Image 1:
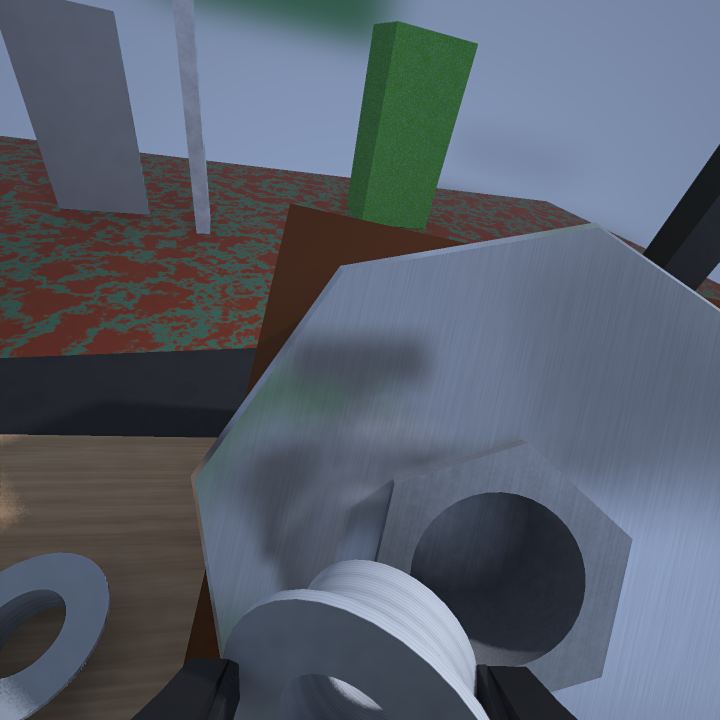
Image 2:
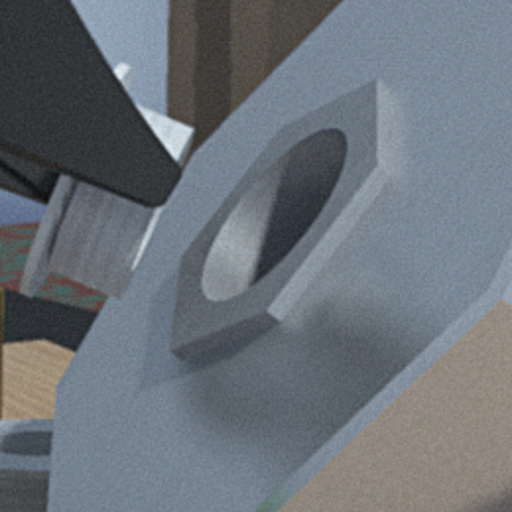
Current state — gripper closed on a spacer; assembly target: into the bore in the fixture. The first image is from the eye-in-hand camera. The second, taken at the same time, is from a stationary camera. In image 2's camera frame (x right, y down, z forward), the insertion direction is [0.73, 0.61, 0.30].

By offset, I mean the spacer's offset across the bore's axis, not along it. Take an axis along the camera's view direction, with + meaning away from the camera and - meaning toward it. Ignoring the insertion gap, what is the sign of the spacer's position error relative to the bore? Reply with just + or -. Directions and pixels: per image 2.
+

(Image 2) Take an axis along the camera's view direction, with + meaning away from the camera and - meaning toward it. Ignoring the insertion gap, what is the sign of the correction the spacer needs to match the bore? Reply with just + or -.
-

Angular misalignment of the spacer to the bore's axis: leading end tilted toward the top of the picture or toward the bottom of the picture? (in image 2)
Up

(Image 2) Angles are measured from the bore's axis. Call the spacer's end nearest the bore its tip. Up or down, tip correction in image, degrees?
Down 15°

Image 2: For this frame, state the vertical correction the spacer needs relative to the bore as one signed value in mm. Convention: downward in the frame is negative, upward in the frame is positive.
+13.6 mm

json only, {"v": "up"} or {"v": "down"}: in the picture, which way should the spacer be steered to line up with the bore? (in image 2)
{"v": "up"}

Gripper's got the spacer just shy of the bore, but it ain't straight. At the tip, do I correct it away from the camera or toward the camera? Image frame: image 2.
Away

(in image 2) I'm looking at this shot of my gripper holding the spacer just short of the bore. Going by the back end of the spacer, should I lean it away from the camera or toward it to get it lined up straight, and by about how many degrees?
Toward the camera, 20°

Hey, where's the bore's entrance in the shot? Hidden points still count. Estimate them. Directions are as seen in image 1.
(497, 579)

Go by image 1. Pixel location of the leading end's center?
(382, 644)

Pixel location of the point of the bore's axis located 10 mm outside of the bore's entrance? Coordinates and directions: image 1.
(517, 611)

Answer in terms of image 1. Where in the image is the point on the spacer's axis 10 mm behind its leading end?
(363, 696)

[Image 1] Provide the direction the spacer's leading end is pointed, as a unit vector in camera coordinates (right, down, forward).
[0.39, -0.15, 0.91]

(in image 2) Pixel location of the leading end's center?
(156, 214)

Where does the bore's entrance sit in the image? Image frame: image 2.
(273, 213)

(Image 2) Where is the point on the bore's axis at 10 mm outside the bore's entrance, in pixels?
(232, 180)

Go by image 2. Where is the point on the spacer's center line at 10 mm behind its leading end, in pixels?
(108, 193)

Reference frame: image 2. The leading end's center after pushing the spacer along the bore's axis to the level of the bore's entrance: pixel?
(195, 245)

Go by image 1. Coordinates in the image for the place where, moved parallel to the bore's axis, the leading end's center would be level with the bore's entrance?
(379, 609)

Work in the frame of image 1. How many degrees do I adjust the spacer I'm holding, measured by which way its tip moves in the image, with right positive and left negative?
-25°

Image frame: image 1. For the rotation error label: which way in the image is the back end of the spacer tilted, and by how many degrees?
Left, 25°
